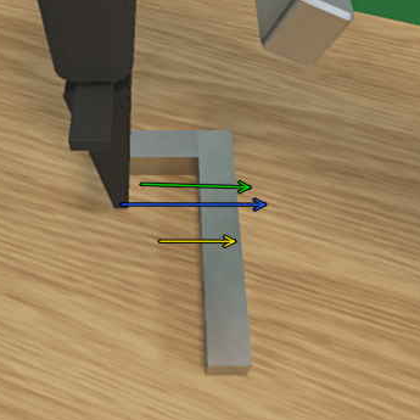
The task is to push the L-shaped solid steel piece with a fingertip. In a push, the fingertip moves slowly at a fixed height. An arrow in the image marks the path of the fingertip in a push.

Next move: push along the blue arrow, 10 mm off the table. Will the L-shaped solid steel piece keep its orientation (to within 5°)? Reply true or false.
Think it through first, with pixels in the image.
The push goes from (121, 204) to (264, 204).
In the image, it goes mostly right.
The center of mass is at (203, 216).
The push's line passes above the center of mass.
Pushing right, above the center of mass, turns it clockwise.
Answer: false
